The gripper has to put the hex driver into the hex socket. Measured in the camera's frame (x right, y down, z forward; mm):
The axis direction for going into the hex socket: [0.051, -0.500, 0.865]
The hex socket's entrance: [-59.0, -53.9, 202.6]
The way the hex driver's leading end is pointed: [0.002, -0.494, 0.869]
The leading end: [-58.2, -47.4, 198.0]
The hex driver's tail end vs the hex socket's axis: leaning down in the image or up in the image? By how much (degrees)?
0°
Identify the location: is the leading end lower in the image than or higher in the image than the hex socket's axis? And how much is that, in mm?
Lower, 3.3 mm
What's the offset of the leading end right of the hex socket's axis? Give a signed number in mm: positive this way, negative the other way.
1.2
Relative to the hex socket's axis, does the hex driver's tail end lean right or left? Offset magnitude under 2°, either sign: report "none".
Right
